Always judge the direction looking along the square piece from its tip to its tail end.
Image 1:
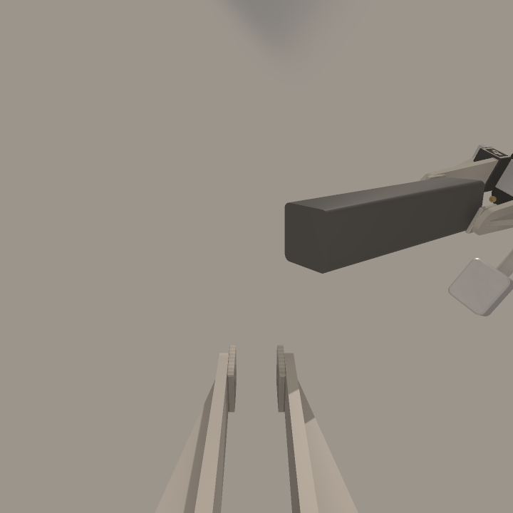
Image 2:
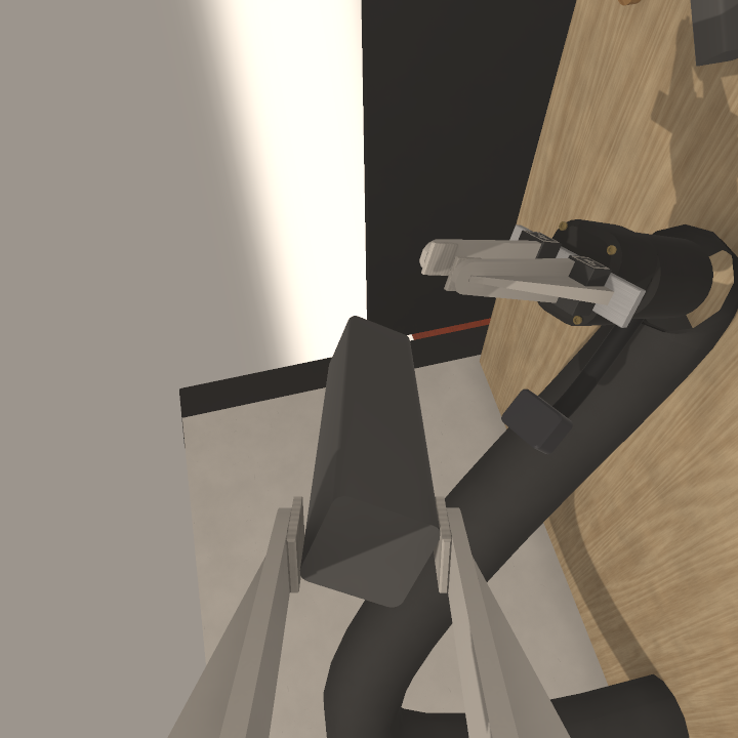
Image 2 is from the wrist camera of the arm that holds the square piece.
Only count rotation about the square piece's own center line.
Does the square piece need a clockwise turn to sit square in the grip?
yes
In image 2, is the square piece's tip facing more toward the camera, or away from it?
away
